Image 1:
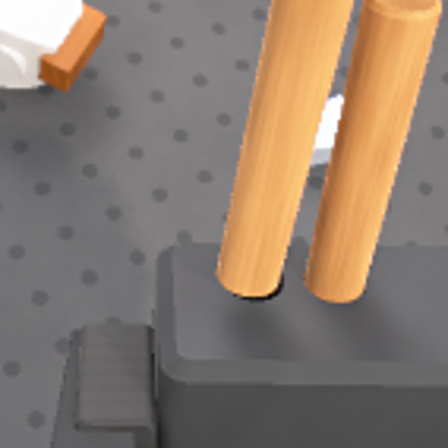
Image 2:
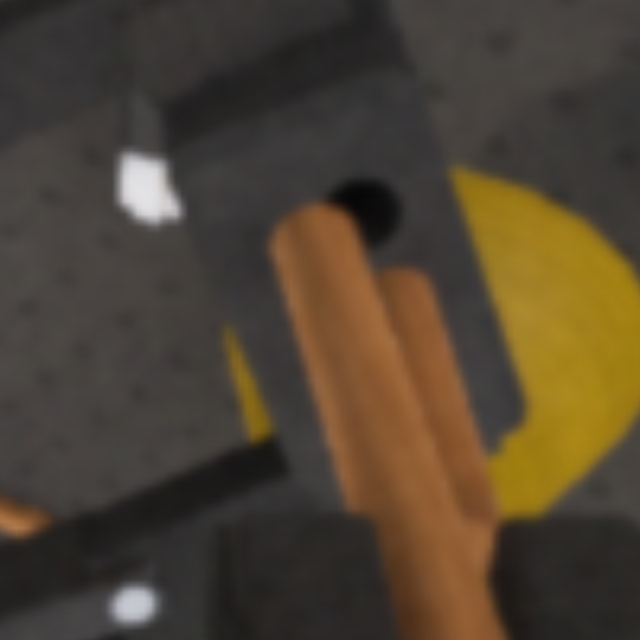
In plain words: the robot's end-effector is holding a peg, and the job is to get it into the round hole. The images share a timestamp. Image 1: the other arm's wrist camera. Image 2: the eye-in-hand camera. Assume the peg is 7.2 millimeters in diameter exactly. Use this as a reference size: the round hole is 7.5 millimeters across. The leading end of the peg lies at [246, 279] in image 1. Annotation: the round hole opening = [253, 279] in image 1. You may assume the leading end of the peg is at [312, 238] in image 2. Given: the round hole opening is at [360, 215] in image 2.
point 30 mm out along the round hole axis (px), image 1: [288, 60]
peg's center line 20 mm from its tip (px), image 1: [281, 130]
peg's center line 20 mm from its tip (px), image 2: [356, 371]
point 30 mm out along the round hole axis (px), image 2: [411, 402]
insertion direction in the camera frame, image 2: [0.01, -0.58, 0.82]
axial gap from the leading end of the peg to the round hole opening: 4.1 mm
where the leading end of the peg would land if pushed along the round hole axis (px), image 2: [308, 216]
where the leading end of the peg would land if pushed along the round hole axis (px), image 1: [242, 304]

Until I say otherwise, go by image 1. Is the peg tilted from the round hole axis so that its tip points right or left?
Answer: left

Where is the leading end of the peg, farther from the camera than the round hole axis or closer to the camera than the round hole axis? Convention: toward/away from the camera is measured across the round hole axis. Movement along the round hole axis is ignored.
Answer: closer

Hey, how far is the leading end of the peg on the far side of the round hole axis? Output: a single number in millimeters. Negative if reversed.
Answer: -4.6

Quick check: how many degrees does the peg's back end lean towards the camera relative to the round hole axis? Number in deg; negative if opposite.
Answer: -3

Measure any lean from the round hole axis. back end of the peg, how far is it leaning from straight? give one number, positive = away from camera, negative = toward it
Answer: +3°

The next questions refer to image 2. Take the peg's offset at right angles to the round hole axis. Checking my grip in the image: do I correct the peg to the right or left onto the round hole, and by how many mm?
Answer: Right, 4.5 mm
